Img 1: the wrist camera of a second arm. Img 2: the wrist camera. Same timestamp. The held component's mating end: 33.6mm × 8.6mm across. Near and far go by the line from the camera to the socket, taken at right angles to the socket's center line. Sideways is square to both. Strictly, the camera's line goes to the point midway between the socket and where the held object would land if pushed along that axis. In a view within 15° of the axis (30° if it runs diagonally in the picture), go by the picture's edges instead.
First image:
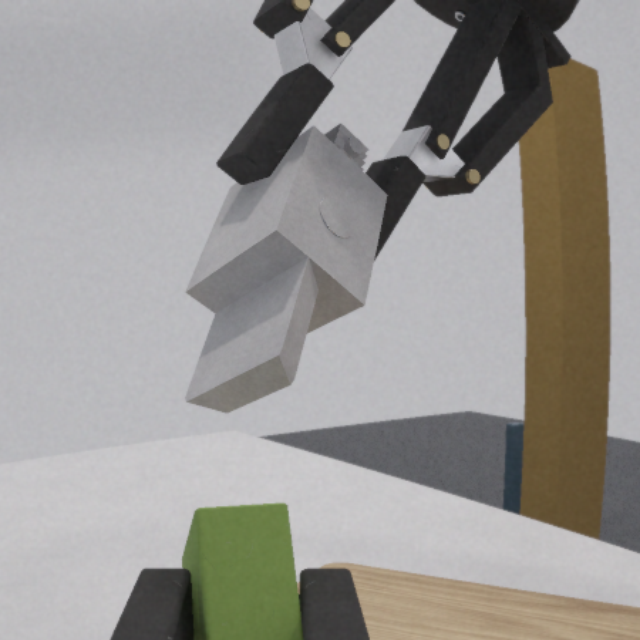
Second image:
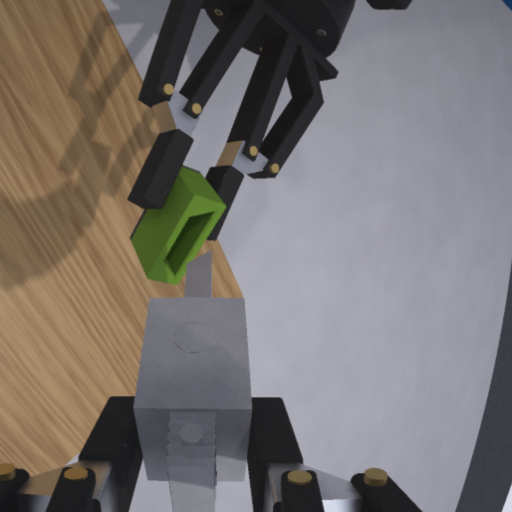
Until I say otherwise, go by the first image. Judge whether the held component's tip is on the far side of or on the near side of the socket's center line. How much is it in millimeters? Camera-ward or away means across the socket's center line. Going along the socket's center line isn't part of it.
Far side, 0.7 mm

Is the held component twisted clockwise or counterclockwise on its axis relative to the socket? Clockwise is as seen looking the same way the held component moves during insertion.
Counterclockwise

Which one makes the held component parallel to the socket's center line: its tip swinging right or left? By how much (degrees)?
Right, 20°

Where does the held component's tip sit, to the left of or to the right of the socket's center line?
Right

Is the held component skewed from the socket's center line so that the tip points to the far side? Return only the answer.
No
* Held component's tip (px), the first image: [243, 390]
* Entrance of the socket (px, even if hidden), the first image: [227, 534]
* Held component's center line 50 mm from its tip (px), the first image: [292, 234]
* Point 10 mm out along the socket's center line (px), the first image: [222, 486]
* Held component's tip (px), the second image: [199, 287]
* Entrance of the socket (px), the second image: [185, 243]
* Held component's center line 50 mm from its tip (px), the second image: [196, 393]
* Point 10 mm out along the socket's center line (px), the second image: [194, 257]
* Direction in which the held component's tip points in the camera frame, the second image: [0.02, -0.71, 0.70]
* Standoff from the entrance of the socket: 31.0 mm
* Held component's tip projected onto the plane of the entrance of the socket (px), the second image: [173, 239]
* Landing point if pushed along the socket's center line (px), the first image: [258, 531]
